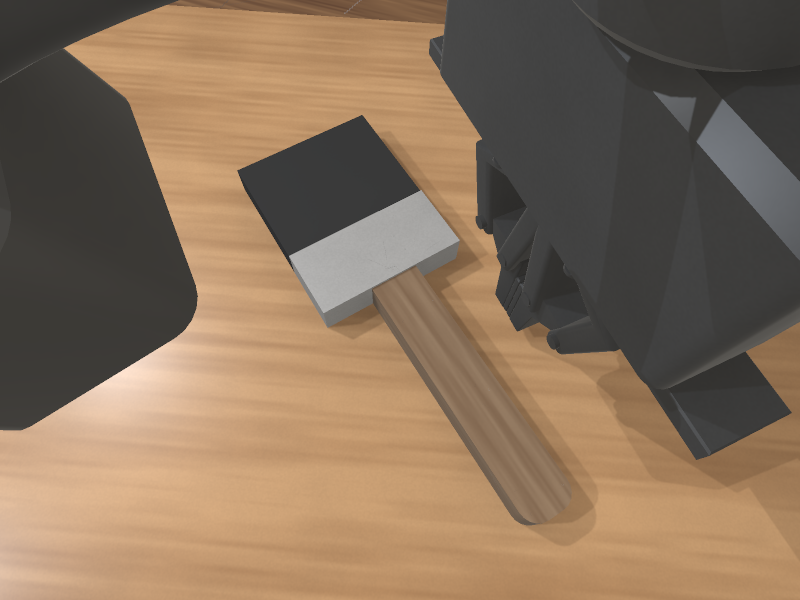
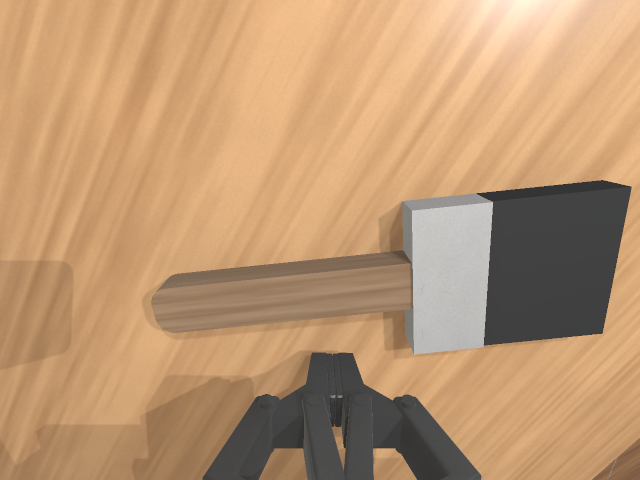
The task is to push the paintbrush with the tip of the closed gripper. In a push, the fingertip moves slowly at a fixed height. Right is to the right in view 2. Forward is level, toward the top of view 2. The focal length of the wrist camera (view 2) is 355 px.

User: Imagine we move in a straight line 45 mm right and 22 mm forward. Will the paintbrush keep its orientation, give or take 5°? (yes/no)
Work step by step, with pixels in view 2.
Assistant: The push goes from [331, 366] to [453, 315].
In view 2, it goes mostly right.
The center of mass is at [428, 277].
The push's line passes below the center of mass.
Pushing right, below the center of mass, turns it counterclockwise.
Answer: no
